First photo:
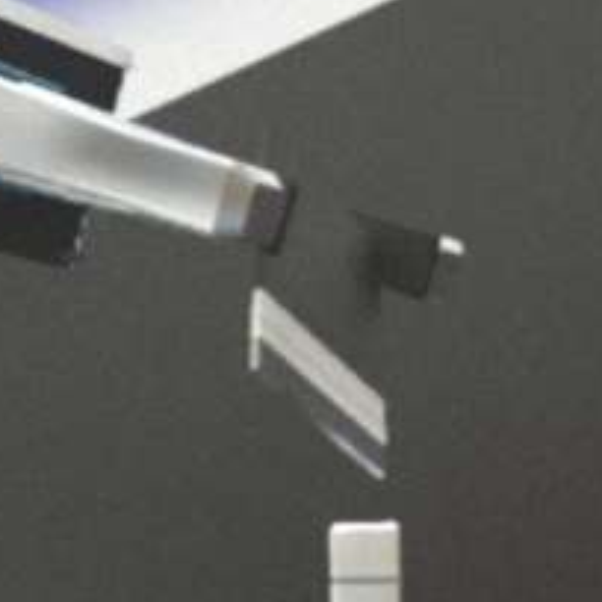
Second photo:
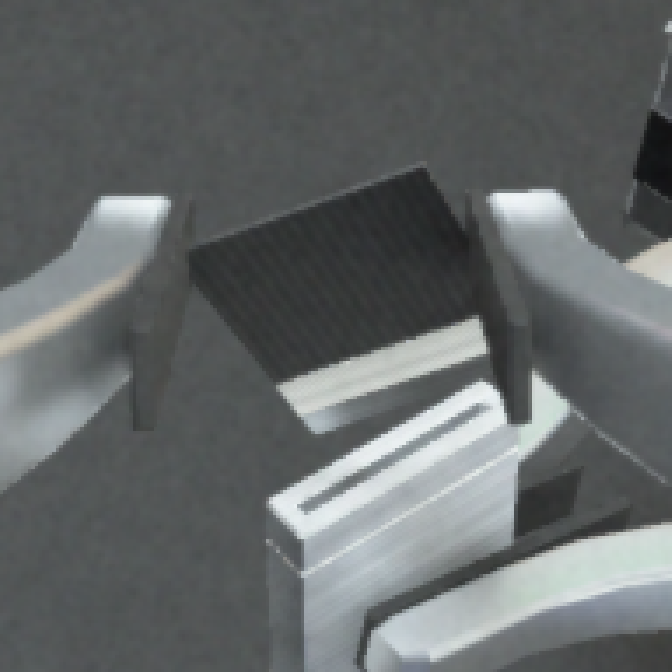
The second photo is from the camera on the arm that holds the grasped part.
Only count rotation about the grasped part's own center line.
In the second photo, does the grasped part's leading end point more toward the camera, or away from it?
Away
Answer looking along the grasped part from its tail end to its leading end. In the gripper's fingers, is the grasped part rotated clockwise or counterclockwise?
Counterclockwise
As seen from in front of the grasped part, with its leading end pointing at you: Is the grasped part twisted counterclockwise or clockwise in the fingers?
Clockwise
